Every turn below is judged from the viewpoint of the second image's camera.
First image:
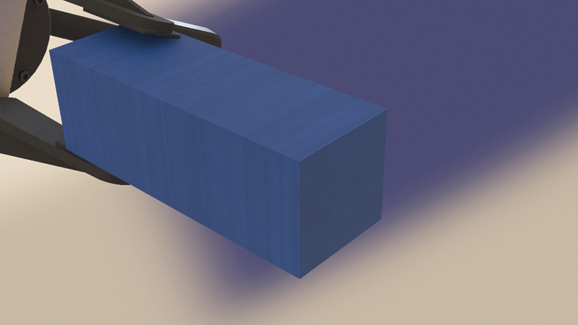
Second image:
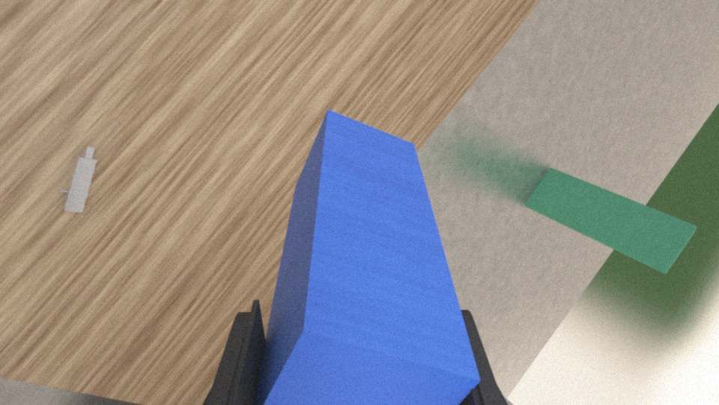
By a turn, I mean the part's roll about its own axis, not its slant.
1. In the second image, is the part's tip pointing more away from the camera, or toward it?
Away

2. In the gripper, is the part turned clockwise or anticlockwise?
Clockwise
